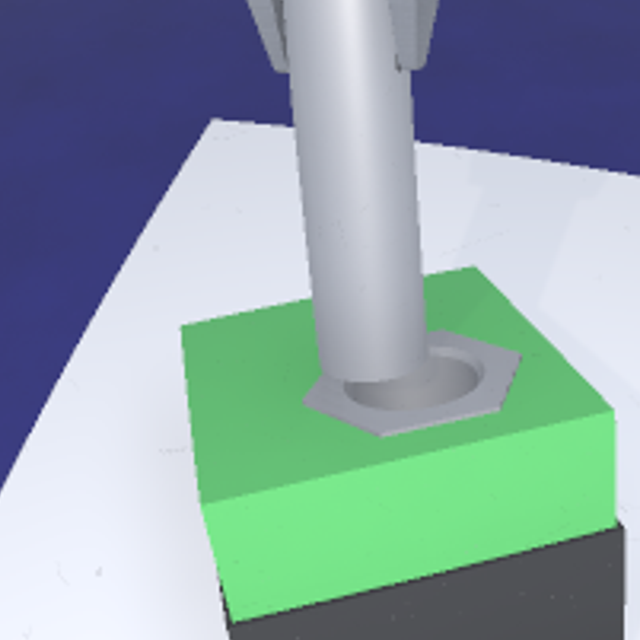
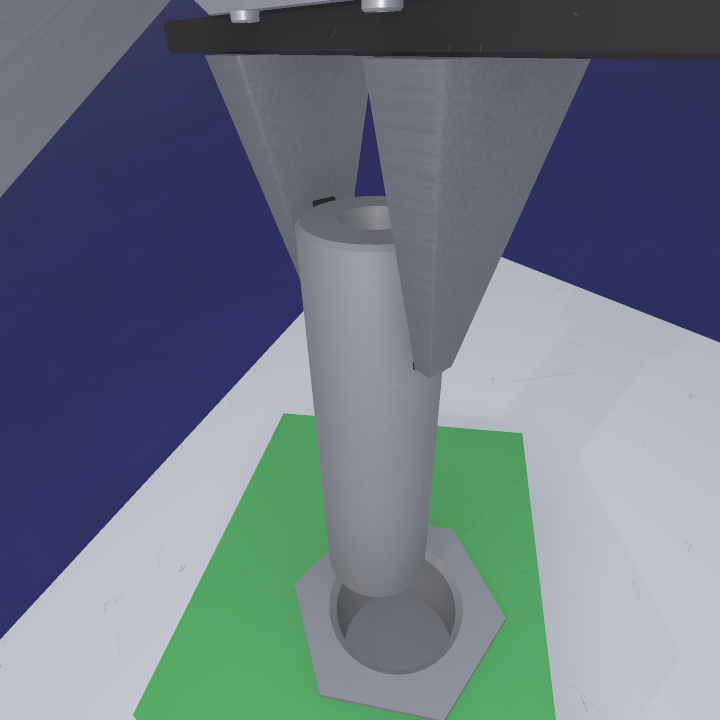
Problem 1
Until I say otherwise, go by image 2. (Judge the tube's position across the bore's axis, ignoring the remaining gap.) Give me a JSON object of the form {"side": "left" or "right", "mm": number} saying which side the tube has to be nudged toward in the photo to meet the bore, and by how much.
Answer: {"side": "right", "mm": 4.5}
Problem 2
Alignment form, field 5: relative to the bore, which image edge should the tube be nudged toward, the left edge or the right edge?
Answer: Right edge
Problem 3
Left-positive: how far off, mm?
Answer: 4.5 mm
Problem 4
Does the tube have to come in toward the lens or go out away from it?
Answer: in
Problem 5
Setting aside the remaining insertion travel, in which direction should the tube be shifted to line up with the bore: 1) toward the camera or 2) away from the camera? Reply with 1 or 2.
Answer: 1
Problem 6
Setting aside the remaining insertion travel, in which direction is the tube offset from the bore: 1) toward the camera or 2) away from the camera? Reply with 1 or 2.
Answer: 2
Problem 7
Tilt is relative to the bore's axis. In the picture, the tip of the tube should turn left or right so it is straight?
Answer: right
